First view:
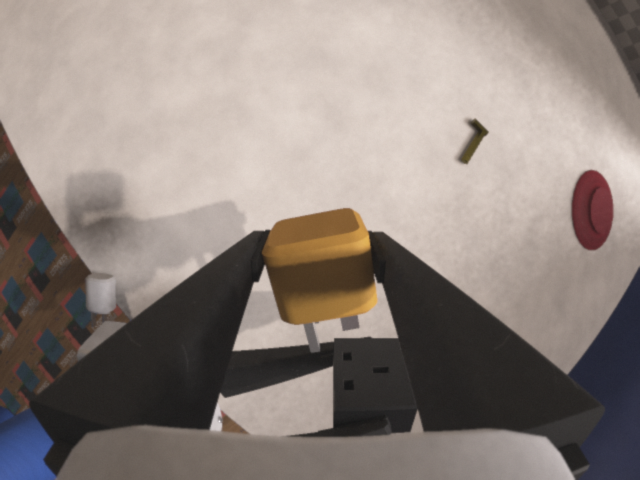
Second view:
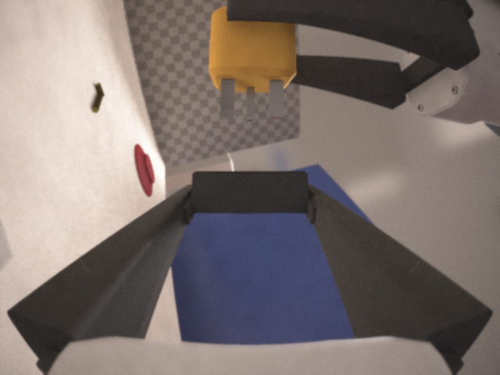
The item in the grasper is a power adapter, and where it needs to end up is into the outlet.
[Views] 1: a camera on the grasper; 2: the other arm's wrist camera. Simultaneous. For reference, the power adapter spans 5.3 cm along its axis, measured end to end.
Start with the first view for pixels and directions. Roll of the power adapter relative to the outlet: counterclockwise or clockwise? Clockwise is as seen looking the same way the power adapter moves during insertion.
Counterclockwise
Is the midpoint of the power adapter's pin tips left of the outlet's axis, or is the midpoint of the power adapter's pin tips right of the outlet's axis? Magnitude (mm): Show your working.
Tip at [335, 330], outlet at [366, 369]
Gap along the axis ≈ 24.8 mm
Pushed straight in, it lands at [333, 368]
Its miss has a component of 33.1 px left
Scale that way ≈ 1.95 px/mm
Offset = 33.1 / 1.95 = 17.0 mm
Final answer: Left, 17.0 mm
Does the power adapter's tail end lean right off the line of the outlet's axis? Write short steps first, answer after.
Tip at [335, 330]
50 mm back along its center line: [314, 231]
If it were straight, that would be at [339, 229]
The difference has a component of 24.0 px left
At about 2.45 px/mm, that's 24.0 / 2.45 = 9.8 mm
Its tail end leans asin(9.8 / 50) = 11° that way, so its tip points right
Final answer: No
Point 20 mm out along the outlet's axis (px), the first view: [370, 339]
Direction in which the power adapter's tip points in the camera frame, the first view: [0.19, 0.92, 0.35]
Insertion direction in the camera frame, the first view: [-0.01, 0.94, 0.34]
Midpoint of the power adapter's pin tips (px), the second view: [250, 120]
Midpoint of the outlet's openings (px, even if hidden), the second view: [251, 174]
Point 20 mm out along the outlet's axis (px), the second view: [251, 138]
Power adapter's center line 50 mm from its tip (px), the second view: [252, 27]
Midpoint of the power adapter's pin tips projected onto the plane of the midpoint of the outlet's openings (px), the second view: [250, 170]
